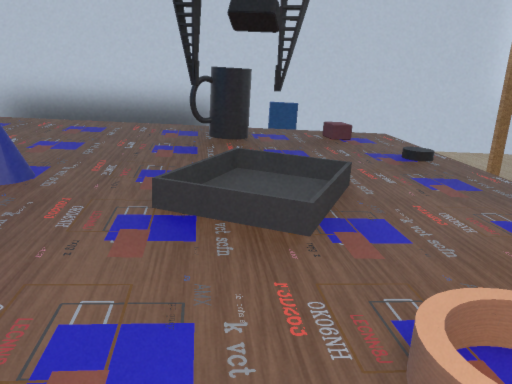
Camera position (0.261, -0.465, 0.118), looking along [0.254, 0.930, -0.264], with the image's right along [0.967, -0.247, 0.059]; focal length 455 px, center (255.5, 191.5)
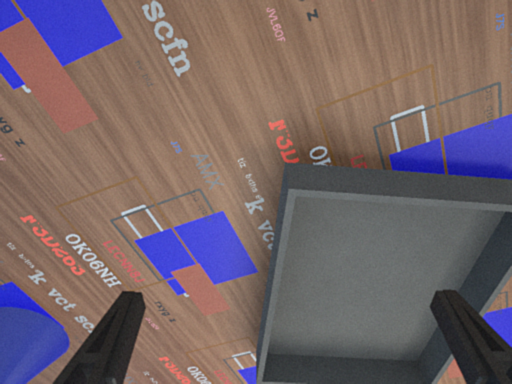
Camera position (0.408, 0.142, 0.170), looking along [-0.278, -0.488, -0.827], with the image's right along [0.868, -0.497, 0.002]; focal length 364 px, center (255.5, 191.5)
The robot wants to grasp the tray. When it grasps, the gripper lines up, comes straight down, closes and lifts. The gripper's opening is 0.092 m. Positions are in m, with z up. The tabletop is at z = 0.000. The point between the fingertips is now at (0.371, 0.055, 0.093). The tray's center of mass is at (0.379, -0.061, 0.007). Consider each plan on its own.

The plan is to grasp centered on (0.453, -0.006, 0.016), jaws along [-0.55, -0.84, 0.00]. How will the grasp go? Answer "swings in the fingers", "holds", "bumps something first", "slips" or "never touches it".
holds

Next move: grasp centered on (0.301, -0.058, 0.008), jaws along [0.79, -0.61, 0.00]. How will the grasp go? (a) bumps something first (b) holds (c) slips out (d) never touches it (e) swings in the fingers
b

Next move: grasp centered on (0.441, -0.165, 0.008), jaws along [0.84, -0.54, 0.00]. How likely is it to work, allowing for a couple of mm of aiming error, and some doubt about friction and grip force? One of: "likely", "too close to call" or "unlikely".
too close to call

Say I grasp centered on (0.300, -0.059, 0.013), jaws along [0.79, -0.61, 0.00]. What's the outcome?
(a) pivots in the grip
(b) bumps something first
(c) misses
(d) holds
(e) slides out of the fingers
d

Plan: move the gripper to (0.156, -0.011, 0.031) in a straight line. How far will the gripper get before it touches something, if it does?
About 0.200 m

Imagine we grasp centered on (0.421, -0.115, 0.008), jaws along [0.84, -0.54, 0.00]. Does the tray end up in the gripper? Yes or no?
Yes

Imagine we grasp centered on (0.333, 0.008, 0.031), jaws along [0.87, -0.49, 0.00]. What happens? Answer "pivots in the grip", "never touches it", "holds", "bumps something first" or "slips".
never touches it

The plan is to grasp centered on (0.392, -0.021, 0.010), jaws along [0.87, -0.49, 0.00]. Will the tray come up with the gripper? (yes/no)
no

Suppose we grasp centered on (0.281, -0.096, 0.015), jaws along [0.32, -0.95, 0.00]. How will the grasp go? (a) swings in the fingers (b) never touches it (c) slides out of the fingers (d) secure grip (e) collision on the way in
c

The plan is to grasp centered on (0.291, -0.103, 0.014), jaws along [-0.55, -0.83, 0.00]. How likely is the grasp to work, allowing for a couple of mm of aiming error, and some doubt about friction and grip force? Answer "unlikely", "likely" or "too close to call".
likely
